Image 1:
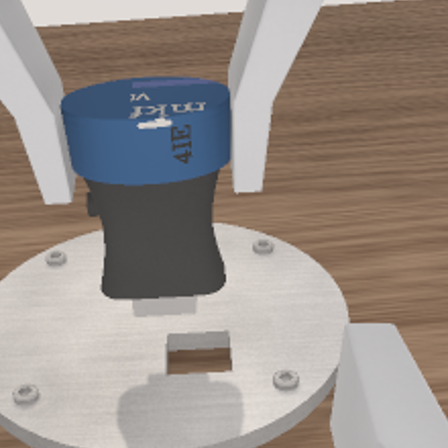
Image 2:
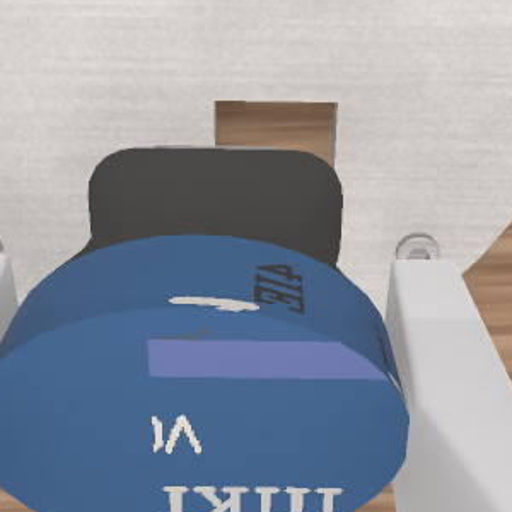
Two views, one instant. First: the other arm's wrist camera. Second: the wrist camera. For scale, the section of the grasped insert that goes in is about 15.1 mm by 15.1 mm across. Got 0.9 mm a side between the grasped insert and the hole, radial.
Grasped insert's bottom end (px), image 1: [165, 298]
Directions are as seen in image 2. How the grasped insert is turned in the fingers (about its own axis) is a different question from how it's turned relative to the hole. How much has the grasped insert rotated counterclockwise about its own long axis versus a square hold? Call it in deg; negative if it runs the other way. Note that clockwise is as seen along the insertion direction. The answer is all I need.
0
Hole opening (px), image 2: [274, 160]
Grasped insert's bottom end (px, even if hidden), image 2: [218, 202]
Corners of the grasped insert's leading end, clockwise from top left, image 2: [158, 145], [276, 147], [274, 255], [163, 253]
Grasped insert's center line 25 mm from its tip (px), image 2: [207, 293]
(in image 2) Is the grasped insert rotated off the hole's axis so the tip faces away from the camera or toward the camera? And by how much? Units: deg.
0°
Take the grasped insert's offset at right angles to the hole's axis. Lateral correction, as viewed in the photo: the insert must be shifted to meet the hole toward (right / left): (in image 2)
Right
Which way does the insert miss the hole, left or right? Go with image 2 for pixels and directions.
left
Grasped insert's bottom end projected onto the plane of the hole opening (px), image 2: [223, 156]
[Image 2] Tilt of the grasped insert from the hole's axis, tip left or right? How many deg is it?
0°
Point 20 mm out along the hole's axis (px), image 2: [276, 215]
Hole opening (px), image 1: [198, 352]
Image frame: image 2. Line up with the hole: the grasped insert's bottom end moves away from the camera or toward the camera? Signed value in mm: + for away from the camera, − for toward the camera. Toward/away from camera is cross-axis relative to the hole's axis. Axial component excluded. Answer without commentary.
0.3
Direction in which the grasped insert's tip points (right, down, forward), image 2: [0.00, -0.49, 0.87]
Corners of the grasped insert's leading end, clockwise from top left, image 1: [137, 283], [194, 280], [195, 313], [135, 317]
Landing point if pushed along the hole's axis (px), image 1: [171, 352]
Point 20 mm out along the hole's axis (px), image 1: [194, 288]
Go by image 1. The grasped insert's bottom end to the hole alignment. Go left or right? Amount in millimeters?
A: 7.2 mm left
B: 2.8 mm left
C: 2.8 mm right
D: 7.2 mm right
D
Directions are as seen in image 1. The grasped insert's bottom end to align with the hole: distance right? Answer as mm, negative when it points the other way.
7.2
